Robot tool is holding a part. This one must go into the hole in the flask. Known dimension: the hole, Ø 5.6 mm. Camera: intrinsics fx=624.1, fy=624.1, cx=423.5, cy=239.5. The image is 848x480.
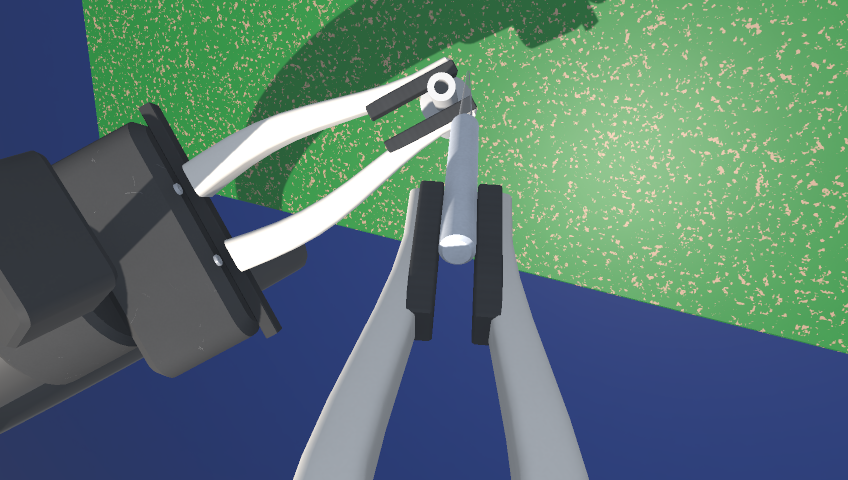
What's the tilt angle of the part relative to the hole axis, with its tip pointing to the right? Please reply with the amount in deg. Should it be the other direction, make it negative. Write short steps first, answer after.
Tip at (468, 71)
50 mm back along its center line: (464, 131)
If it were straight, that would be at (467, 43)
The difference has a component of 2.7 px to the left
At about 3.31 px/mm, that's 2.7 / 3.31 = 0.8 mm
Its tail end leans asin(0.8 / 50) = 1° that way, so its tip points to the right
Answer: 1
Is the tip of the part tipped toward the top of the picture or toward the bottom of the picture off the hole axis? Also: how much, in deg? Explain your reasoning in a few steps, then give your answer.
Tip at (468, 71)
50 mm back along its center line: (464, 131)
If it were straight, that would be at (467, 43)
The difference has a component of 85.2 px toward the bottom of the picture
At about 3.36 px/mm, that's 85.2 / 3.36 = 25.4 mm
Its tail end leans asin(25.4 / 50) = 31° that way, so its tip points toward the top of the picture
Answer: Up, 31°
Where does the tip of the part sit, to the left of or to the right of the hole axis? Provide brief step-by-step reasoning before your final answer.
Tip at (468, 71), hole at (441, 86)
Gap along the axis ≈ 8.3 mm
Pushed straight in, it lands at (468, 75)
Its miss has a component of 27.0 px to the right
Scale that way ≈ 2.57 px/mm
Offset = 27.0 / 2.57 = 10.5 mm
Answer: Right
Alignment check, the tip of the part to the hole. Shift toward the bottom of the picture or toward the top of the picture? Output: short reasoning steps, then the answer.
Tip at (468, 71), hole at (441, 86)
Gap along the axis ≈ 8.3 mm
Pushed straight in, it lands at (468, 75)
Its miss has a component of 11.2 px toward the top of the picture
Scale that way ≈ 2.62 px/mm
Offset = 11.2 / 2.62 = 4.3 mm
Answer: Down
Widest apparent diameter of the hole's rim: 15 px
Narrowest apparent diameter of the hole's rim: 14 px
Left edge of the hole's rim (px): (434, 86)
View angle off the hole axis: 8°
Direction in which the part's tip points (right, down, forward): [0.08, -0.59, 0.80]
